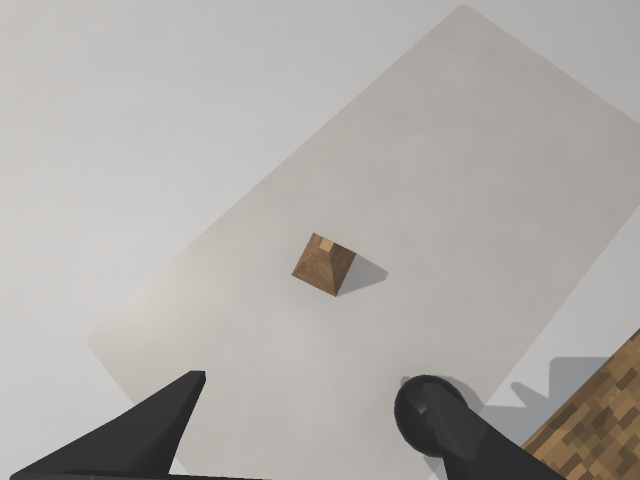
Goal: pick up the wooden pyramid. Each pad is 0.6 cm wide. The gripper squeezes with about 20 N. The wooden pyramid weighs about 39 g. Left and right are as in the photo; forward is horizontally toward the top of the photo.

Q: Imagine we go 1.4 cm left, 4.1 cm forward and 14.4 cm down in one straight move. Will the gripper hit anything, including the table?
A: No
